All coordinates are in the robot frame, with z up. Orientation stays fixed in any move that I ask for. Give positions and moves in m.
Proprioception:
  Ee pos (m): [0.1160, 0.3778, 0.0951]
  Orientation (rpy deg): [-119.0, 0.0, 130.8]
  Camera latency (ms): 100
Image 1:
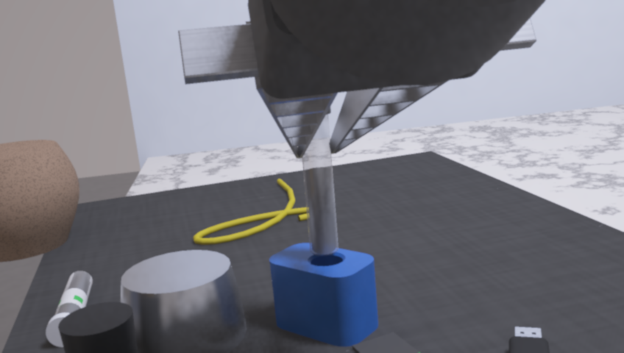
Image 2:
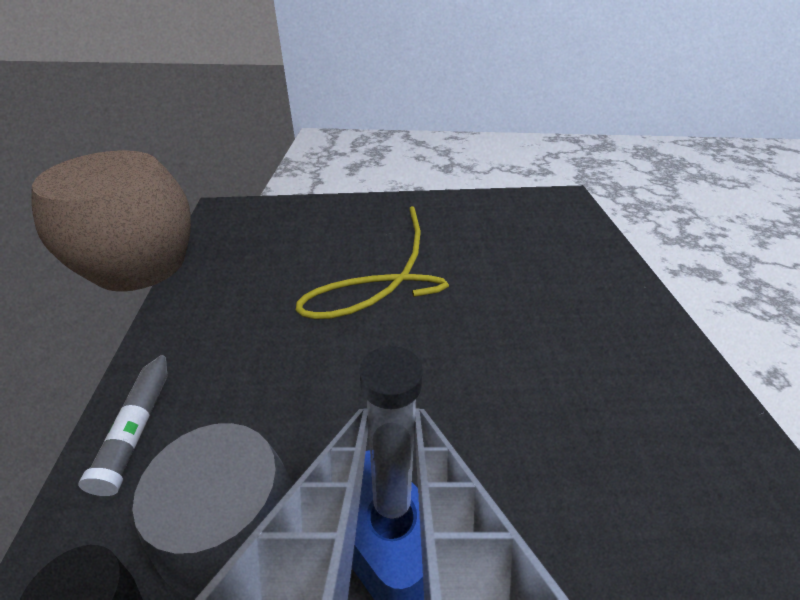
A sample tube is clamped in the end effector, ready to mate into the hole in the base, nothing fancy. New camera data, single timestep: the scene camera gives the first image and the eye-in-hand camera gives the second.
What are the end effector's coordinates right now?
[0.1160, 0.3778, 0.0951]
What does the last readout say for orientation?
[-119.0, 0.0, 130.8]
